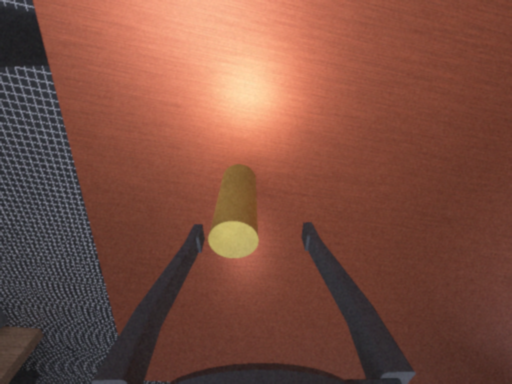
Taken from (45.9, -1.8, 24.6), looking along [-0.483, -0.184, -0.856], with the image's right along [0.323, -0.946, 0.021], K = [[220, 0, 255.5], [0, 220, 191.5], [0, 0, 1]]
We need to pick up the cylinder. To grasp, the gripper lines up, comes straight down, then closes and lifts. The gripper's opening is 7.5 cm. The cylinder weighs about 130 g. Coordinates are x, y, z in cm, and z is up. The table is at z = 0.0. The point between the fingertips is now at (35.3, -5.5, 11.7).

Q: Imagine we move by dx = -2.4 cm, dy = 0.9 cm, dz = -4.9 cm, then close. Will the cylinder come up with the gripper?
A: Yes

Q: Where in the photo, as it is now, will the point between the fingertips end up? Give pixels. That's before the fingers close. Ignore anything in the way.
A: (236, 213)

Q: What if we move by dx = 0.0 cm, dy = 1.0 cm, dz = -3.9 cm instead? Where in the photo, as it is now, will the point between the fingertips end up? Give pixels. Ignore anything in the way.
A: (242, 199)

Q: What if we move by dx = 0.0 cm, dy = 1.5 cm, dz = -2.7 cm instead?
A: (236, 205)

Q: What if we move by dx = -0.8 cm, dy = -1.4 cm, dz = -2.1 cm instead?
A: (265, 225)

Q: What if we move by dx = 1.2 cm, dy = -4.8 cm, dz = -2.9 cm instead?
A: (308, 212)
